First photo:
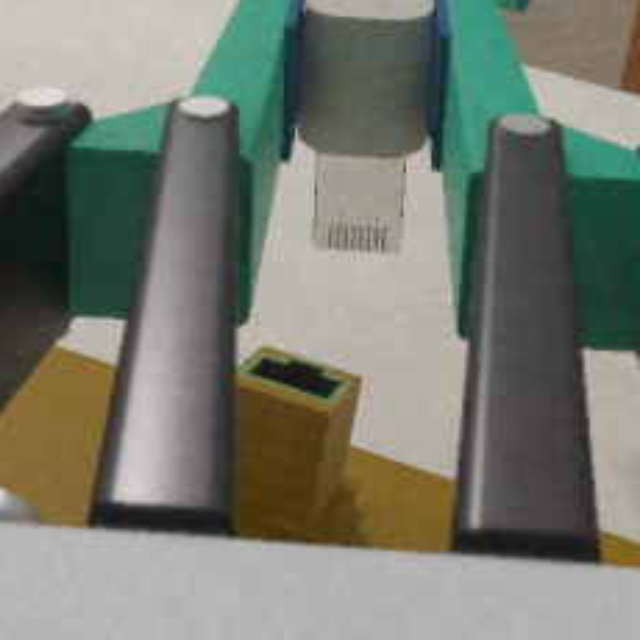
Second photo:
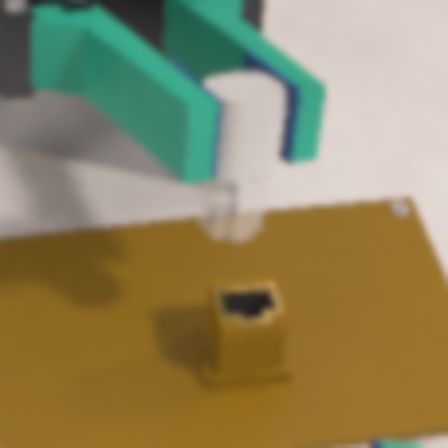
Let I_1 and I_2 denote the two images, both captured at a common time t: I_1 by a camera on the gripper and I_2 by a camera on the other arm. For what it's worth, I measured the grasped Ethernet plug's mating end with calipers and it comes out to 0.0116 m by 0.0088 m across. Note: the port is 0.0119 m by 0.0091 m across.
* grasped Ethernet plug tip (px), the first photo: x=356, y=241
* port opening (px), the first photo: x=295, y=378
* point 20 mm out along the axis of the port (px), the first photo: x=321, y=240
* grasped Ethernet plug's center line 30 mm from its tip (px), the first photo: x=367, y=29
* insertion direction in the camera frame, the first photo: [-0.18, 0.98, 0.12]
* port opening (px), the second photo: x=248, y=301
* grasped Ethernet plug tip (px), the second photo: x=229, y=228
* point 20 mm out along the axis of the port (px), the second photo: x=255, y=237
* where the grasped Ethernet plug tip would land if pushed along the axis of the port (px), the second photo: x=223, y=297
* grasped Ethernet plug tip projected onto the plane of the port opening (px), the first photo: x=327, y=394

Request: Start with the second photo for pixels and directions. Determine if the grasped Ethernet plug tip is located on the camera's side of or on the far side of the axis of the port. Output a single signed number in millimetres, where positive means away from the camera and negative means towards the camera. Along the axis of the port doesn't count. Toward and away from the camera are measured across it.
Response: 0.2

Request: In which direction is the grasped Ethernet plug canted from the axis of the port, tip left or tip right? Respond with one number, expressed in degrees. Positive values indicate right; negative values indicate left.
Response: -1

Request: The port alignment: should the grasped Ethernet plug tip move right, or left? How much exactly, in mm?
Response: right, 5.7 mm

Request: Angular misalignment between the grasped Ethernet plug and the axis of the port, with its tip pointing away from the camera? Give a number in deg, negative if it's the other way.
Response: -12

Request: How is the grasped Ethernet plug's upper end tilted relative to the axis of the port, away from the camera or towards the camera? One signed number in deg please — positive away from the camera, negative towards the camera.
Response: 12

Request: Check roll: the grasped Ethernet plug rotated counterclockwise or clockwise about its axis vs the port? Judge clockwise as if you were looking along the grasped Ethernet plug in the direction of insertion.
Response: counterclockwise
